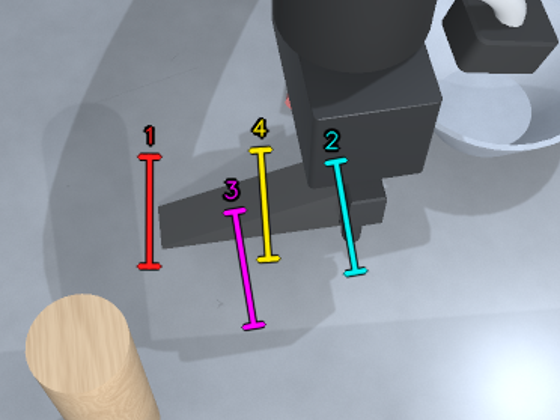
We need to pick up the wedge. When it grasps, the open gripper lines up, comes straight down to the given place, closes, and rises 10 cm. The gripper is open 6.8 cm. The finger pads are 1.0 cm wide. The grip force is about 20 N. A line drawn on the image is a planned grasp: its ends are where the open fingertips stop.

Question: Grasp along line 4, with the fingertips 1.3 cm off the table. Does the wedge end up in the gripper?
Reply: Yes.
